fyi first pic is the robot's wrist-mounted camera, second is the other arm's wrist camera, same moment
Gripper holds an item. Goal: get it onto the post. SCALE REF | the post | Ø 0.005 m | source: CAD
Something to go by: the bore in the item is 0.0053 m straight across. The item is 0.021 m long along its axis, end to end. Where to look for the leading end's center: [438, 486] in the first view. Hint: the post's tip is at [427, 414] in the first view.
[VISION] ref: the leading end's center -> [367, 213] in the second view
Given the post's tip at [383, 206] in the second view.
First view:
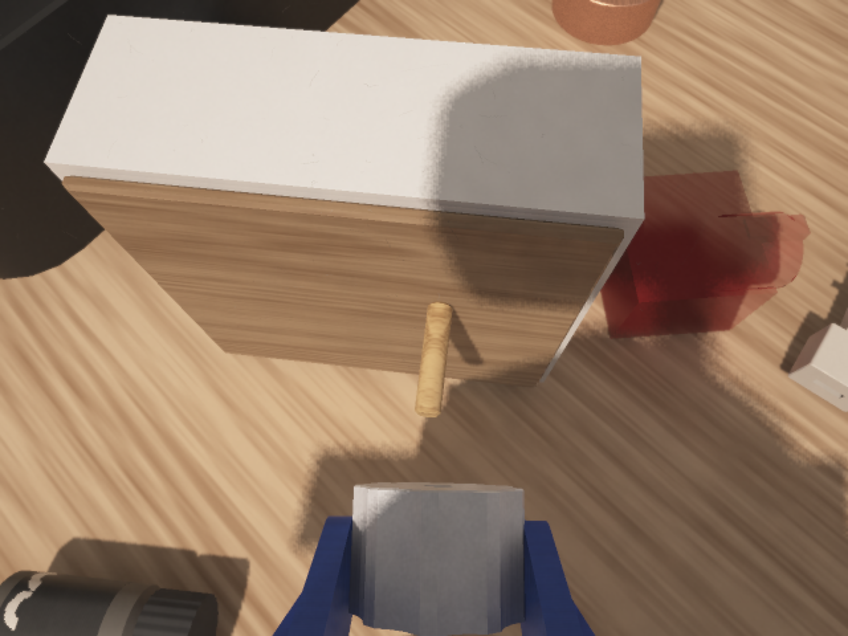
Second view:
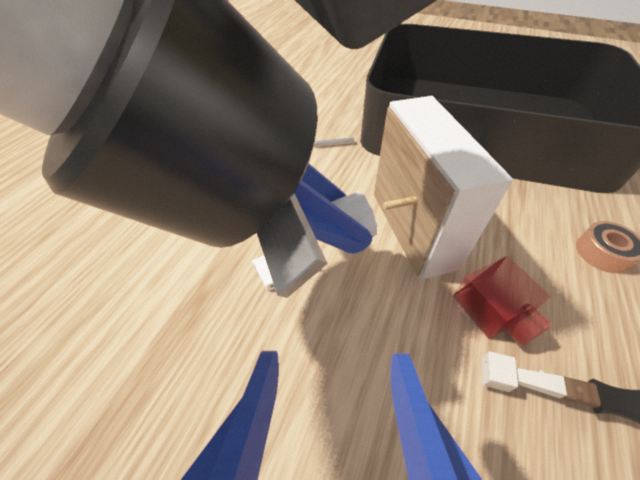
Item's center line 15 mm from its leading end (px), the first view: [437, 575]
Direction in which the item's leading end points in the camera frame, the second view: [0.92, -0.38, 0.10]
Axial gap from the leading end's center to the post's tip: 13 mm
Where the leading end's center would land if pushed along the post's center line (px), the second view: [385, 209]
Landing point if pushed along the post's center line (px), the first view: [446, 416]
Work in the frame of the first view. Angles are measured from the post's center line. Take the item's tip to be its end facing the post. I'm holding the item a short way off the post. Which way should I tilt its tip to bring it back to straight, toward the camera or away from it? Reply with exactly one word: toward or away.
away
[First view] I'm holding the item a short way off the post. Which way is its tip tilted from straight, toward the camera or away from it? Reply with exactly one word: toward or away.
toward
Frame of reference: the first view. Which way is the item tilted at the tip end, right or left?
Left
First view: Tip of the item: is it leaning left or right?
Left.
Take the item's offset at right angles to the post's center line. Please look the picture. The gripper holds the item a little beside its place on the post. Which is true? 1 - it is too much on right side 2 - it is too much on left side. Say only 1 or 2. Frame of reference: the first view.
1
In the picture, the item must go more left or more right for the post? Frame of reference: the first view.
More left
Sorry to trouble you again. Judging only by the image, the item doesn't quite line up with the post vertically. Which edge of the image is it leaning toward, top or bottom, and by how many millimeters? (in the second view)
Bottom, 2 mm
